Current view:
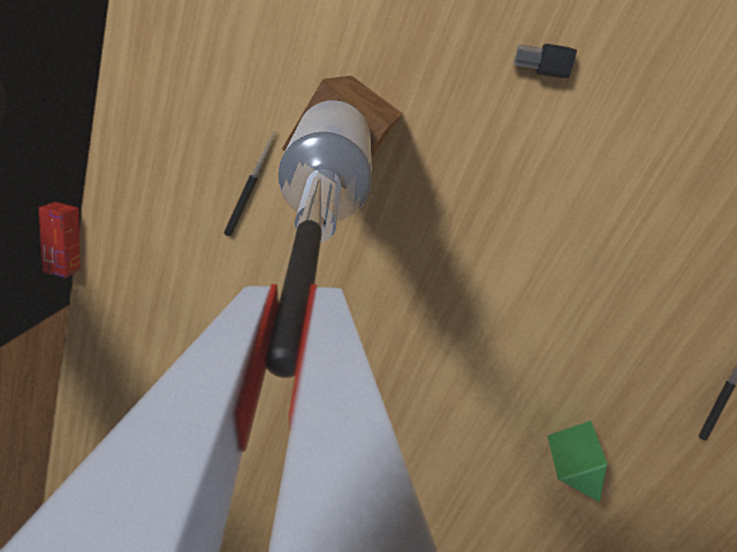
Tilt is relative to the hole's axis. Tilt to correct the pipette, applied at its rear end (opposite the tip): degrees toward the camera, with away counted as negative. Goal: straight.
2°
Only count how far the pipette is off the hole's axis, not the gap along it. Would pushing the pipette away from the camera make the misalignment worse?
No
